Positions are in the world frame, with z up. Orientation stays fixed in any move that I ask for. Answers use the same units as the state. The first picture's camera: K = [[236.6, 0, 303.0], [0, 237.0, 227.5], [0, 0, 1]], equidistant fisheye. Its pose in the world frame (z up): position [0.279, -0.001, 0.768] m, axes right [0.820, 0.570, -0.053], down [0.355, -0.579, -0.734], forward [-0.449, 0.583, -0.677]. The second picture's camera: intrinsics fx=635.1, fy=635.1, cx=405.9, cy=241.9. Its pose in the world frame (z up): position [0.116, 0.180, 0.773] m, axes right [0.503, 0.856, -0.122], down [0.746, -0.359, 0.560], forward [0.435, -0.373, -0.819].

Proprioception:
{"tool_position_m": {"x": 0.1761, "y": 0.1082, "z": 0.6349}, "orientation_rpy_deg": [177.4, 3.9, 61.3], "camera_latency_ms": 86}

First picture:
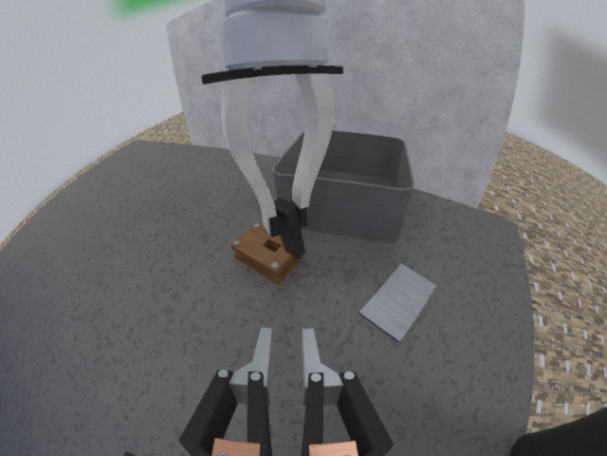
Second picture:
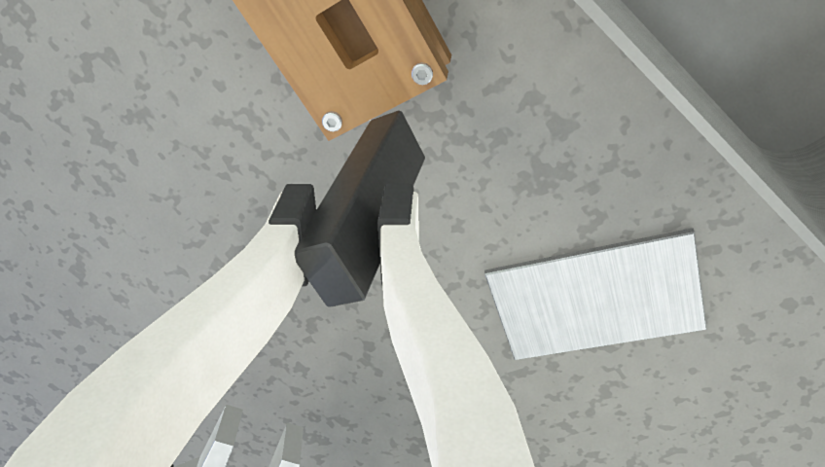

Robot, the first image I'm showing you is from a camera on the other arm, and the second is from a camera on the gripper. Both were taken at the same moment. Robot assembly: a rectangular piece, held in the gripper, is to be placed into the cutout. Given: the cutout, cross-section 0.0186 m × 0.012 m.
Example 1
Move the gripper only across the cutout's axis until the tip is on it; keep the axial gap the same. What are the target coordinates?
{"x": 0.1432, "y": 0.1083, "z": 0.6349}

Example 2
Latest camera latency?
86 ms
